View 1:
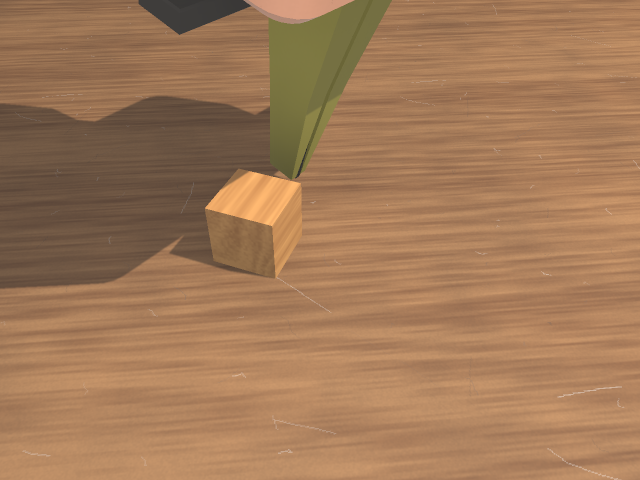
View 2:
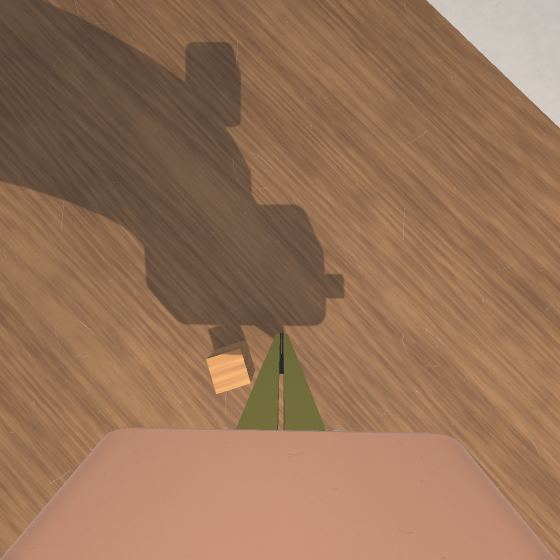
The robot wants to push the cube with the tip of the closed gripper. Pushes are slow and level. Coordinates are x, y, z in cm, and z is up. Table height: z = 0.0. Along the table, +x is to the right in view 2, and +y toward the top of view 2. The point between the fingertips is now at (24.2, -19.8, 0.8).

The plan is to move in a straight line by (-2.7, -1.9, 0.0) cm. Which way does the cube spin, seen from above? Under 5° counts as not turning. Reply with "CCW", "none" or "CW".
CW
